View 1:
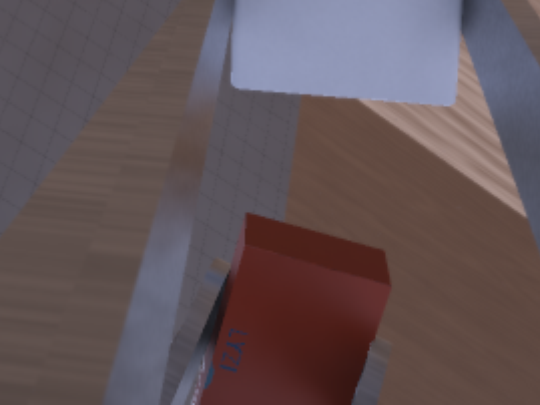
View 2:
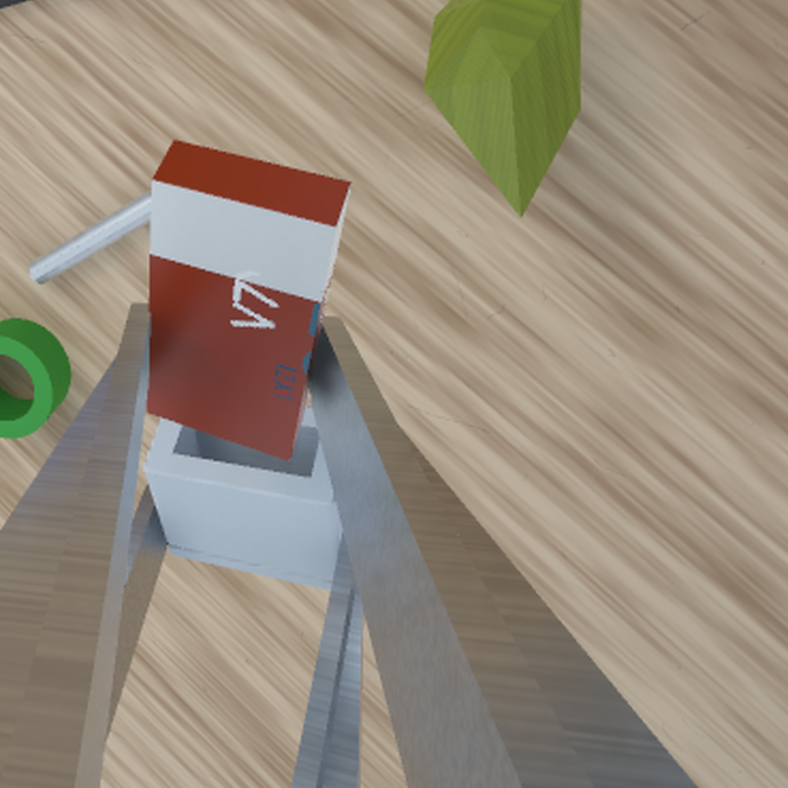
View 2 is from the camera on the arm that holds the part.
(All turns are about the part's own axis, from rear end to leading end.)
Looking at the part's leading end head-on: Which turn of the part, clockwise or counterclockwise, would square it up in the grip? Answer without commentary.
clockwise
